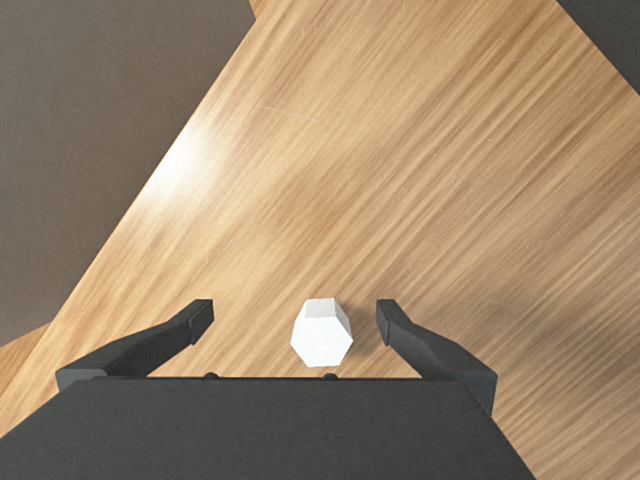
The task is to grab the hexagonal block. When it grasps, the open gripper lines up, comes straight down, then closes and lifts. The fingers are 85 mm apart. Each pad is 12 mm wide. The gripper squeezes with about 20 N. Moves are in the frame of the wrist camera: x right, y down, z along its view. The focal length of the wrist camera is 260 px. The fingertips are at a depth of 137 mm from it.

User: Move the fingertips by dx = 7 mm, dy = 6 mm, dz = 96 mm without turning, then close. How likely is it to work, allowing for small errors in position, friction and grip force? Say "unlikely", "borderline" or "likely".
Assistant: unlikely

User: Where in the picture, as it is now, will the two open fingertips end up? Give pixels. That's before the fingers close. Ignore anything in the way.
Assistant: (264, 287) and (359, 287)

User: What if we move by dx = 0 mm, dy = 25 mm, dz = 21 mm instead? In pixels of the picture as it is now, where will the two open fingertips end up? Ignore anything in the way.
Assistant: (228, 341) and (368, 342)

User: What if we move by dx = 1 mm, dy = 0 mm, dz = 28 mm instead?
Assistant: (233, 297) and (368, 298)

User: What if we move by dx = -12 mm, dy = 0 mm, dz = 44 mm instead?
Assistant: (222, 292) and (344, 292)

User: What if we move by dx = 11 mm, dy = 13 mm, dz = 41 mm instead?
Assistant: (254, 313) and (378, 313)

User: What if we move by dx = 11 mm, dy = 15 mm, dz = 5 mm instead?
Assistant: (236, 334) and (393, 334)

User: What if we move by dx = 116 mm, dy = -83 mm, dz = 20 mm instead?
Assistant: (420, 162) and (563, 161)

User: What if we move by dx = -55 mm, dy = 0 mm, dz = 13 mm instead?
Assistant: (127, 303) and (274, 303)

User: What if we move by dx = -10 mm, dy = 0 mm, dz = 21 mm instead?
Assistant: (210, 300) and (351, 300)
